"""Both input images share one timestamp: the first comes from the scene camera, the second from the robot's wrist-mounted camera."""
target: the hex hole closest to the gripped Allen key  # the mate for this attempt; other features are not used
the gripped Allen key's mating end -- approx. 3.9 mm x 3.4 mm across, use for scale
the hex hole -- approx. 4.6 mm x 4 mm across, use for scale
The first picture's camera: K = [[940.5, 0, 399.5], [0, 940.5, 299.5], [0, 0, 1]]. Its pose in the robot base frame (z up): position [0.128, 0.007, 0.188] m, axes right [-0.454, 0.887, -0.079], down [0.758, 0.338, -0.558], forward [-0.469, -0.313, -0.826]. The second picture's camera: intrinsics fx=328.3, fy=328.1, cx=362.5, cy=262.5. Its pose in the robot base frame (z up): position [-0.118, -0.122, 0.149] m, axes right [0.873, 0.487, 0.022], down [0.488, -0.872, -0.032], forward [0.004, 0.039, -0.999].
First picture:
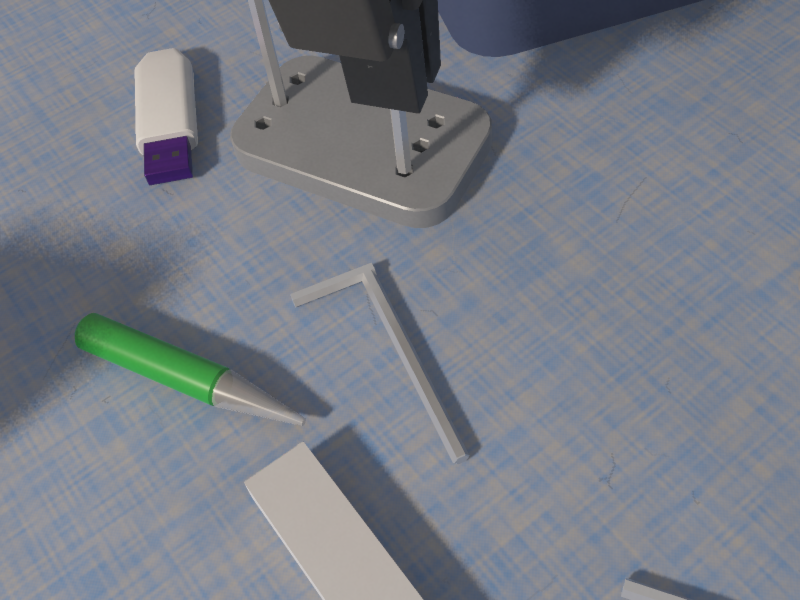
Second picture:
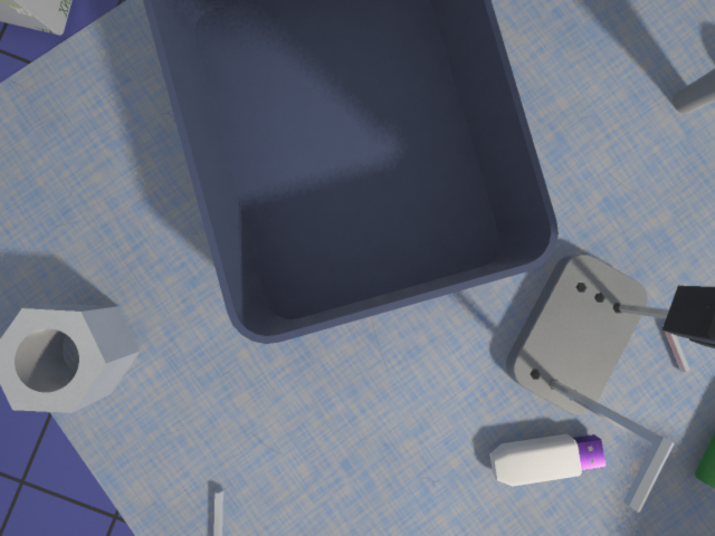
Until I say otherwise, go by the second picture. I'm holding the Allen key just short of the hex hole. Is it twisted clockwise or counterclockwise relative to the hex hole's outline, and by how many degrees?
Counterclockwise, 9 degrees.
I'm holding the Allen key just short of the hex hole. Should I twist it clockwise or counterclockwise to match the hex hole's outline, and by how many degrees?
Clockwise, 9 degrees.
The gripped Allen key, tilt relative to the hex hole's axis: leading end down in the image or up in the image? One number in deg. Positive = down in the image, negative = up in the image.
0
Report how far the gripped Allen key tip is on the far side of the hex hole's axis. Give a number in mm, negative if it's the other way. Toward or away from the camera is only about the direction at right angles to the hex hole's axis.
+0.9
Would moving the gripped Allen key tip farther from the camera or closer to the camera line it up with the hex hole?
closer
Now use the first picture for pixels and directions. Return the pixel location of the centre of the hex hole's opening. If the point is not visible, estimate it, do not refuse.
(404, 169)
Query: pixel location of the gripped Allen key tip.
(404, 169)
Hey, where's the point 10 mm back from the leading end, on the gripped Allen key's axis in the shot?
(401, 141)
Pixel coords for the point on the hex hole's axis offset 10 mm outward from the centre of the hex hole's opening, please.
(401, 142)
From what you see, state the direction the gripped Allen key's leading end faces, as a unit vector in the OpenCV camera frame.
[0.08, 0.56, 0.83]
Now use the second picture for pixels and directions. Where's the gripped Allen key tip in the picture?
(622, 307)
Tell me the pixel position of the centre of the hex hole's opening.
(618, 307)
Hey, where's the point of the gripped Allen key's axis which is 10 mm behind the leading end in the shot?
(642, 310)
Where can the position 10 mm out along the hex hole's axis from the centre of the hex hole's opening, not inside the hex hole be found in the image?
(637, 310)
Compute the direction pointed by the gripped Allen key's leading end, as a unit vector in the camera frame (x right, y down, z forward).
[-0.02, 0.03, 1.00]
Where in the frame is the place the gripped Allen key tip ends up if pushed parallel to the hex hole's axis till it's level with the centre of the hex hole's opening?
(620, 307)
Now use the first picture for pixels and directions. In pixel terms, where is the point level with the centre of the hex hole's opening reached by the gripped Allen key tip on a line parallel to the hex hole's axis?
(404, 172)
